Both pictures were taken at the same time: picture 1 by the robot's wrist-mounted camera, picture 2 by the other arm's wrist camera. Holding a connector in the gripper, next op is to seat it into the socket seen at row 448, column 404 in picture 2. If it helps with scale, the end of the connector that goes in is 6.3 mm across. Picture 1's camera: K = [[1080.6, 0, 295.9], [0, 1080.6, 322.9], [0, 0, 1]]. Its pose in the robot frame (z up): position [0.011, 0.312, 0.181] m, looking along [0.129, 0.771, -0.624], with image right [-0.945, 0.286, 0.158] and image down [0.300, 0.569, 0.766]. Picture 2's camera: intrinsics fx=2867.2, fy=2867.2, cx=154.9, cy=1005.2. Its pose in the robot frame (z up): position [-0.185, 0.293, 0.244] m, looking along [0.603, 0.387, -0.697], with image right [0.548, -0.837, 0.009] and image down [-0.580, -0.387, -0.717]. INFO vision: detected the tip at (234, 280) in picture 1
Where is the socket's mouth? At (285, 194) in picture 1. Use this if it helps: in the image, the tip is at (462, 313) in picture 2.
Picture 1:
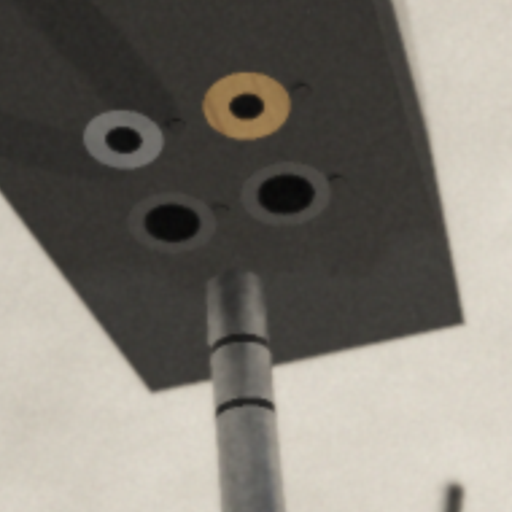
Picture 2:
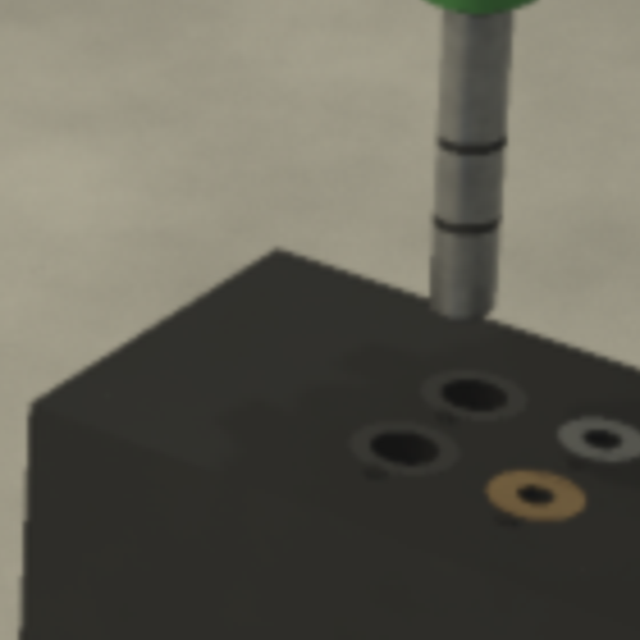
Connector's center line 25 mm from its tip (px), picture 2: (476, 49)
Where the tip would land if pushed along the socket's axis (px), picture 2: (445, 427)
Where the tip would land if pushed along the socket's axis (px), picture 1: (231, 201)
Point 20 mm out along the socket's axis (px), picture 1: (295, 331)
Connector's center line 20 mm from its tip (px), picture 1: (247, 443)
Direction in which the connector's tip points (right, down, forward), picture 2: [0.01, 0.79, 0.61]
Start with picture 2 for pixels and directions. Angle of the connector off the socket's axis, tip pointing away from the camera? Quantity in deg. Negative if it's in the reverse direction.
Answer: -1
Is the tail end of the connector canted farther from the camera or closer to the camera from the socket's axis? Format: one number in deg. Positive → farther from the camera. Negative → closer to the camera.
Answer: 1
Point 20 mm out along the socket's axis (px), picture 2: (431, 252)
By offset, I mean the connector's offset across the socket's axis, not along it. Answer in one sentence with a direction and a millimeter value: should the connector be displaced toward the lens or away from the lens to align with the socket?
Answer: It should be displaced 5.2 mm toward the lens.
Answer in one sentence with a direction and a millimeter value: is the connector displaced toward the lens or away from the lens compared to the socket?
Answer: It is displaced 5.2 mm away from the lens.
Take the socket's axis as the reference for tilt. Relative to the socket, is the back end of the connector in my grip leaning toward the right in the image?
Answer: No
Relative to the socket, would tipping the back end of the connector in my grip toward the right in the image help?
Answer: Yes
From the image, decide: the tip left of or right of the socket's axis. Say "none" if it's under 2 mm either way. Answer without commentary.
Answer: Right
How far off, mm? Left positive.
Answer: -3.6 mm
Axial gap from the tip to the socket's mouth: 12.0 mm
